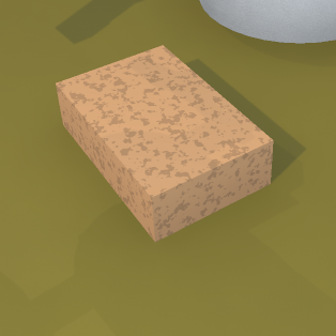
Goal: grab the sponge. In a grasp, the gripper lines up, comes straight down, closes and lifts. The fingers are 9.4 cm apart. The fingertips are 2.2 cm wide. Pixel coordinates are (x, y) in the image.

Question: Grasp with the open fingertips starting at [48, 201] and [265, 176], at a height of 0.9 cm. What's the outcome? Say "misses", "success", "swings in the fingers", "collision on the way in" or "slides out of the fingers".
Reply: collision on the way in
